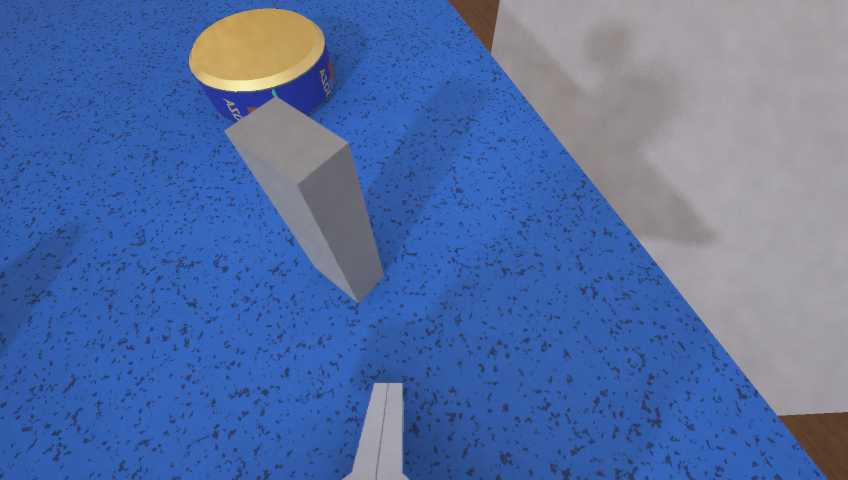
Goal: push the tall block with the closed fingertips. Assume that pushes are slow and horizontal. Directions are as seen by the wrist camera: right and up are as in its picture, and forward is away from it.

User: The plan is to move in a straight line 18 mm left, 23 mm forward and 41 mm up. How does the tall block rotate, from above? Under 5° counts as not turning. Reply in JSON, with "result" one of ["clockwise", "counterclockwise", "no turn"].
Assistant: {"result": "no turn"}

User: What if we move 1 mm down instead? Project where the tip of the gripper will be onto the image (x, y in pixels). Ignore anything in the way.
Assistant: (389, 396)

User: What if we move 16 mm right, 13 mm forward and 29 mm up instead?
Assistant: (427, 319)

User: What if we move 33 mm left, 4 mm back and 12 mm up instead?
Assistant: (307, 369)
